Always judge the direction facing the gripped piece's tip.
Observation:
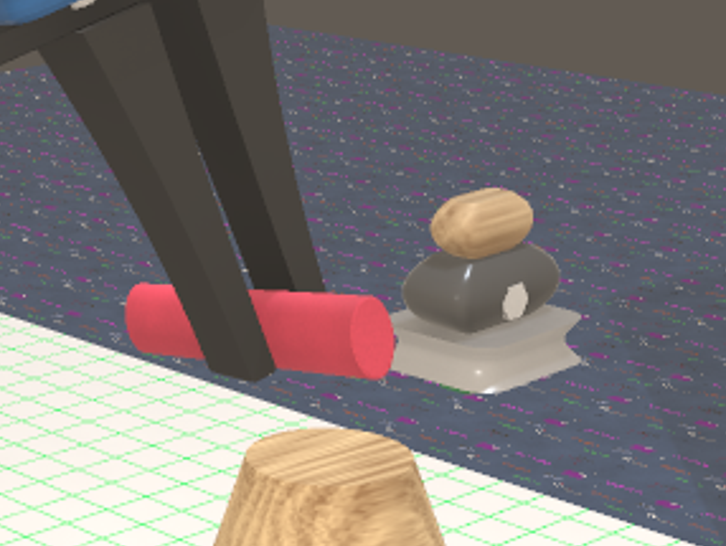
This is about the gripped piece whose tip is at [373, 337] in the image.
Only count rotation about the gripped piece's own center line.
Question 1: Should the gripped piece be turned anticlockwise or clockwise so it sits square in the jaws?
anticlockwise
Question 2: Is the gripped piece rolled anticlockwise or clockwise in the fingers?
clockwise
